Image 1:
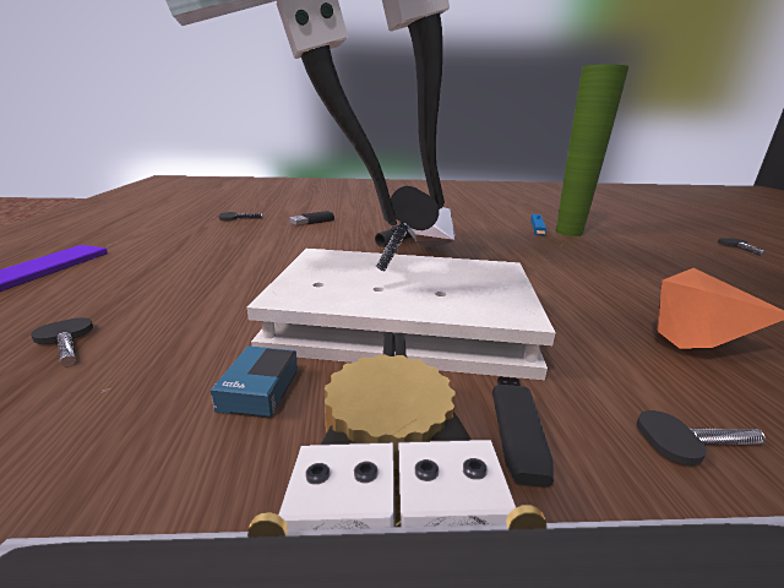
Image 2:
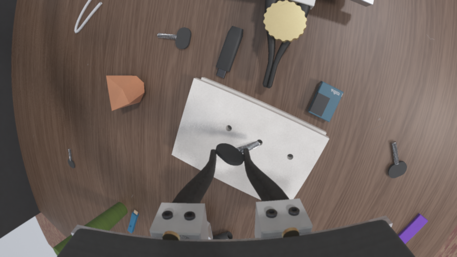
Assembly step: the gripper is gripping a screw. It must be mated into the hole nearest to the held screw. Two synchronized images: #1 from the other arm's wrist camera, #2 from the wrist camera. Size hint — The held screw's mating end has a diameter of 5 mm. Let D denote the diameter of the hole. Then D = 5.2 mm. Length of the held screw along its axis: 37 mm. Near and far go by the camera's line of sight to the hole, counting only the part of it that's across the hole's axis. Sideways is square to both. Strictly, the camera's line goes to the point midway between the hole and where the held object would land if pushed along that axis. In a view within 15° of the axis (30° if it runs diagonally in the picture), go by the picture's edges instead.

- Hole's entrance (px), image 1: (378, 289)
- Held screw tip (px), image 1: (380, 268)
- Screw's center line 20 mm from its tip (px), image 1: (403, 228)
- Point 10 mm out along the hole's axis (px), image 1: (379, 268)
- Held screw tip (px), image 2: (257, 144)
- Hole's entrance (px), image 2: (259, 142)
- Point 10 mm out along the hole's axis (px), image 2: (257, 146)
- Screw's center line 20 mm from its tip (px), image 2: (239, 150)
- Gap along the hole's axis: 10.6 mm
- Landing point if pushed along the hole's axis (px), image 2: (259, 139)
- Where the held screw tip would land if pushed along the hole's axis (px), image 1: (379, 291)

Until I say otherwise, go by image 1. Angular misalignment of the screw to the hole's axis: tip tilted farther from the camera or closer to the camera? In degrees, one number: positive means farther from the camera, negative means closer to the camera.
-5

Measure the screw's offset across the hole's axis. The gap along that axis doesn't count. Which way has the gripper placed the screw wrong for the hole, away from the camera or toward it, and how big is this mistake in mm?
Toward the camera, 2.3 mm.

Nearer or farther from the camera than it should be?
nearer

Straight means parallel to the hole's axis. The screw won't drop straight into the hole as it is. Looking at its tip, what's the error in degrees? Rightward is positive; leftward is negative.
-27°

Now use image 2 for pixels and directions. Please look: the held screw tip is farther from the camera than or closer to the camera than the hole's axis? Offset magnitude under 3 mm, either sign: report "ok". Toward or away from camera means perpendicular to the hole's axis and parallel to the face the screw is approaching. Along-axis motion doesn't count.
ok

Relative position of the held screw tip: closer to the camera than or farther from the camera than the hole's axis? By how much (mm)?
2.2 mm closer
